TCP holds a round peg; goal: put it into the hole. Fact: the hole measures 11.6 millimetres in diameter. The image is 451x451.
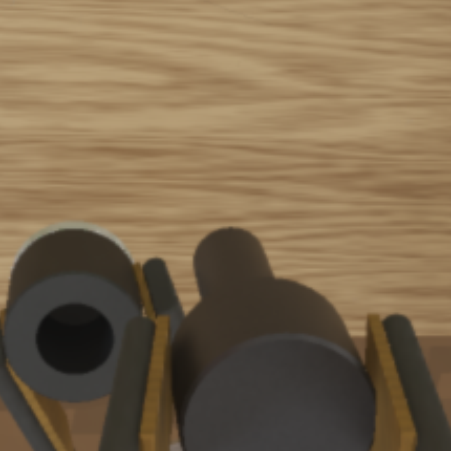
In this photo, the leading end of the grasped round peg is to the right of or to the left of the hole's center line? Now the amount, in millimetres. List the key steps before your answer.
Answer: Tip at [229, 261], hole at [75, 339]
Gap along the axis ≈ 5.1 mm
Pushed straight in, it lands at [225, 250]
Its miss has a component of 163.2 px right
Scale that way ≈ 6.79 px/mm
Offset = 163.2 / 6.79 = 24.0 mm
Answer: 24.0 mm right
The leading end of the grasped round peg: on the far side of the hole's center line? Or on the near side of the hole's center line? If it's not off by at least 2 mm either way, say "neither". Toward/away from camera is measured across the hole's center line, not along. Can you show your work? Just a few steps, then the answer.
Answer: Tip at [229, 261], hole at [75, 339]
Gap along the axis ≈ 5.1 mm
Pushed straight in, it lands at [225, 250]
Its miss has a component of 62.5 px to the near side
Scale that way ≈ 6.35 px/mm
Offset = 62.5 / 6.35 = 9.8 mm
Answer: near side
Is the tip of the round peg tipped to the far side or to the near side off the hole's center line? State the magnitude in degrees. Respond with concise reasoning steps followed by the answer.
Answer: If it were straight, the round peg would be seen about 20° from end-on
It's seen about 23° from end-on
Its back end leans 23 - 20 = 3° to the far side, so its tip points to the near side
Answer: 3° to the near side
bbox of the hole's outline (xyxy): [35, 303, 114, 374]
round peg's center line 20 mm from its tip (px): [247, 320]
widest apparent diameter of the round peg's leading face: 73 px
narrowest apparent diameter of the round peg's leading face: 67 px
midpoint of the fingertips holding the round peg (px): [268, 365]
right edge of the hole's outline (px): [113, 332]
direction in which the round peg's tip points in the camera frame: [-0.12, -0.46, 0.88]
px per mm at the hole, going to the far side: 6.2
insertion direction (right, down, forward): [-0.13, -0.41, 0.90]
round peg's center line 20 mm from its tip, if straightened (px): [248, 312]
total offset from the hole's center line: 26.0 mm
